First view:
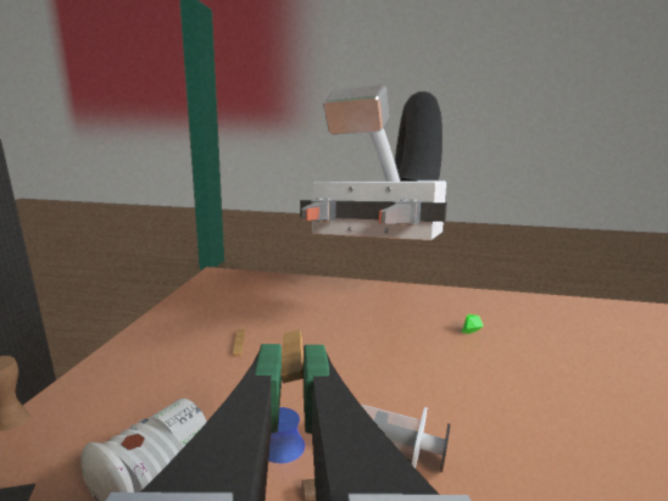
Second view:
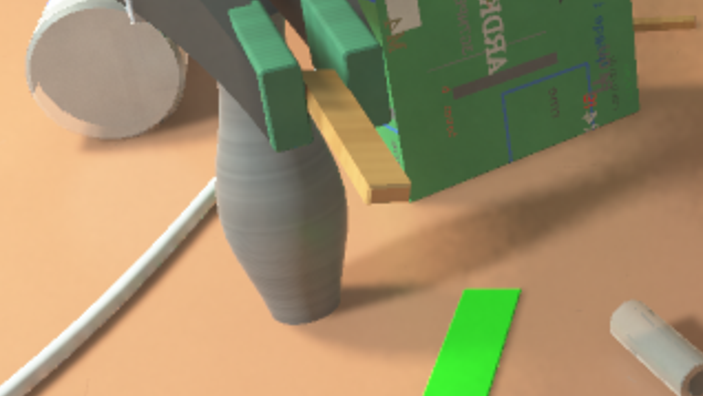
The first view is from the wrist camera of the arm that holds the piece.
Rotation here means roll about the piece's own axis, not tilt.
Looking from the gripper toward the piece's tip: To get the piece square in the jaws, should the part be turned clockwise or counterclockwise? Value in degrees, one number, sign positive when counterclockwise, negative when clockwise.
-15
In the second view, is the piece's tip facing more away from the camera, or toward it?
Toward
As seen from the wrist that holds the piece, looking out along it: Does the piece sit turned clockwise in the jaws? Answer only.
No
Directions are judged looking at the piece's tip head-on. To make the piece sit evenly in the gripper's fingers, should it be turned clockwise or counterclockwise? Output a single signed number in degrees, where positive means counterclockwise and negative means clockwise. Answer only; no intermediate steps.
15
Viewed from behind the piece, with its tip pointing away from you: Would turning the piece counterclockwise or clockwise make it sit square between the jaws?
Clockwise
